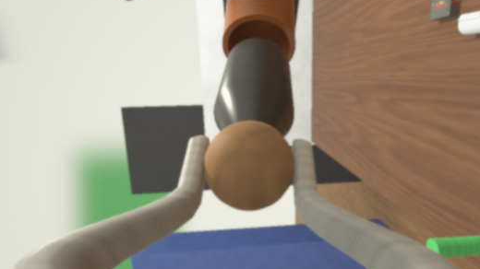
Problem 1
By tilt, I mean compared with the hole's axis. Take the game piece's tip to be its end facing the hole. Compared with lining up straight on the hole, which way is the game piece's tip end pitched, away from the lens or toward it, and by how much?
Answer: Away from the lens, 21°
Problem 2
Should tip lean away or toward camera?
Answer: toward
